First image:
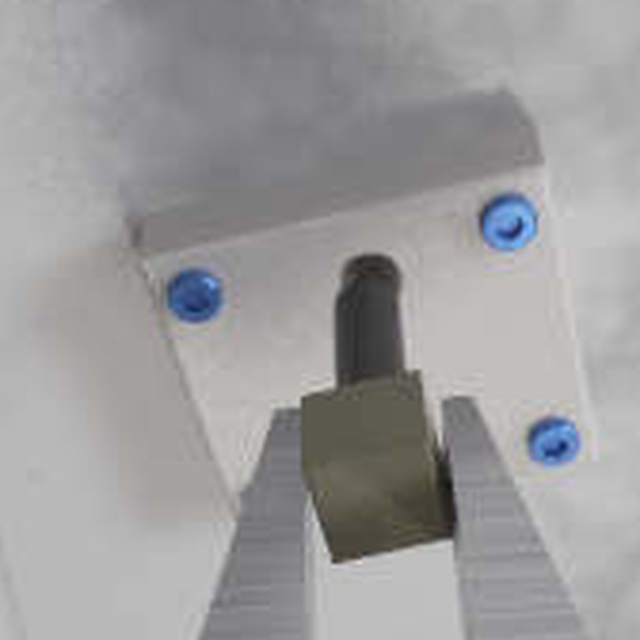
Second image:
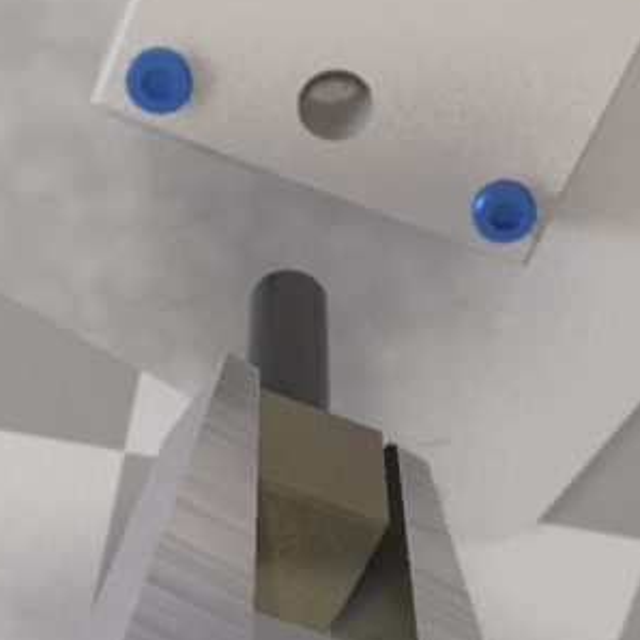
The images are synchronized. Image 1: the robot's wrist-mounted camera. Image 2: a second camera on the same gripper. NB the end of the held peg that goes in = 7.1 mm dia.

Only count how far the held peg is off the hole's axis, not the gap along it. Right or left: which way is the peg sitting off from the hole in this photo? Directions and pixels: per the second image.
left
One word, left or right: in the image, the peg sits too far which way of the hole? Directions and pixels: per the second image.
left
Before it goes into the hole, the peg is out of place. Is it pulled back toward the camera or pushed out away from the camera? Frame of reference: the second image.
Pushed out
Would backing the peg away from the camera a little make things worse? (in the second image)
Yes
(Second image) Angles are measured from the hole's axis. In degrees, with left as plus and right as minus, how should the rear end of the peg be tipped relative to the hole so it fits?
-1.7°
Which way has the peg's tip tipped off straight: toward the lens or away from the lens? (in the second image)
Toward the lens, by 1.8°.
